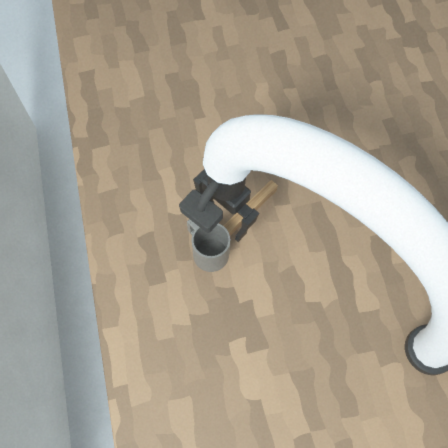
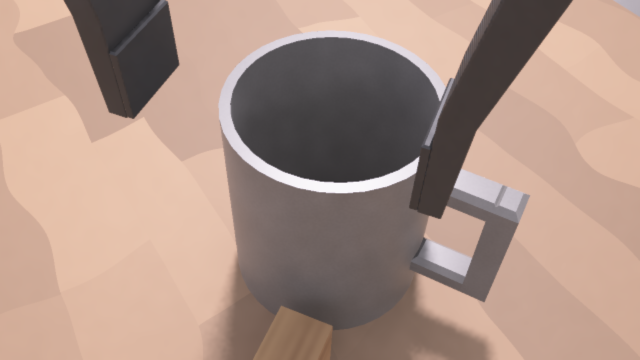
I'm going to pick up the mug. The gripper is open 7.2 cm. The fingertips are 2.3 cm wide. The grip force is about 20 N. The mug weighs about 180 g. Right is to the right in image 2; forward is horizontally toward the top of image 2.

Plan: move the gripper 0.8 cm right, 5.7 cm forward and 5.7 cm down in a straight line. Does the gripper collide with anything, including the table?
Yes.
